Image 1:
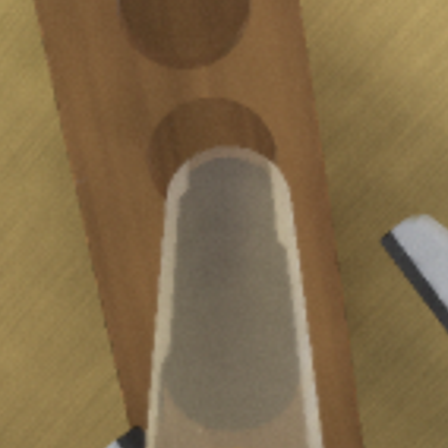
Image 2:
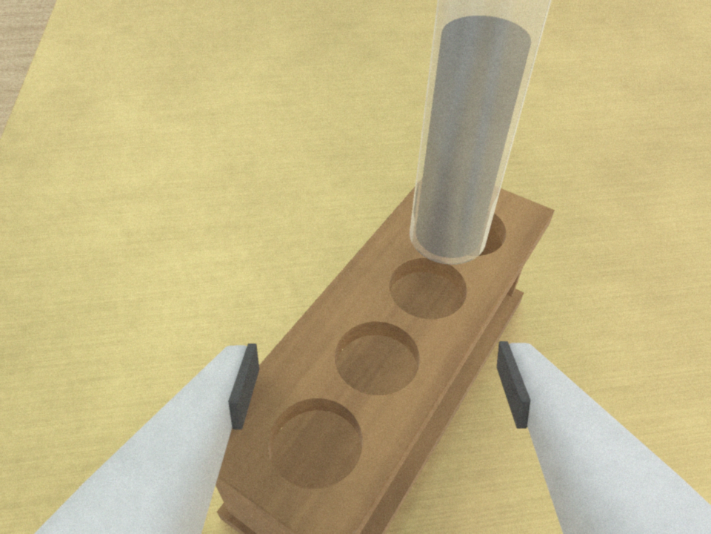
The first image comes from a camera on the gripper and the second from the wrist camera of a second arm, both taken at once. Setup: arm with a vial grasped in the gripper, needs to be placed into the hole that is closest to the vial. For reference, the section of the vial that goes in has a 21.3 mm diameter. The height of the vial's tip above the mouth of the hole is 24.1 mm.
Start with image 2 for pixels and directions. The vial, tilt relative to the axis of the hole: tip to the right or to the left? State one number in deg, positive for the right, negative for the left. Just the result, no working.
-0.3
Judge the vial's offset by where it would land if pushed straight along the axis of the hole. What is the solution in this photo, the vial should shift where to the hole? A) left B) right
A
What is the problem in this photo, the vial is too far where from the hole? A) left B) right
B
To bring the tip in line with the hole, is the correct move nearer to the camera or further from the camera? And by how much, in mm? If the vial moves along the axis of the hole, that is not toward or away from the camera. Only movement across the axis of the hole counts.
further, 0.5 mm
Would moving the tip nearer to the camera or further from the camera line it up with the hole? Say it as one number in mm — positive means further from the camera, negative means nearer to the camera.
0.5
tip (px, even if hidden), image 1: (228, 202)
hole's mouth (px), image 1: (211, 158)
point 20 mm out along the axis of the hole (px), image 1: (211, 199)
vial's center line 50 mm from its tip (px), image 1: (231, 339)
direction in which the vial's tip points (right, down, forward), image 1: [0.02, -0.42, 0.91]
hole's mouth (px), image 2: (427, 287)
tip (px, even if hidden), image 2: (447, 237)
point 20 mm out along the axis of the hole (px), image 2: (434, 244)
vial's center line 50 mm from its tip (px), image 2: (477, 79)
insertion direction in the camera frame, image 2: [0.00, 0.65, 0.76]
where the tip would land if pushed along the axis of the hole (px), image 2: (437, 290)
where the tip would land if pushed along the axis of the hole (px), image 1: (227, 153)
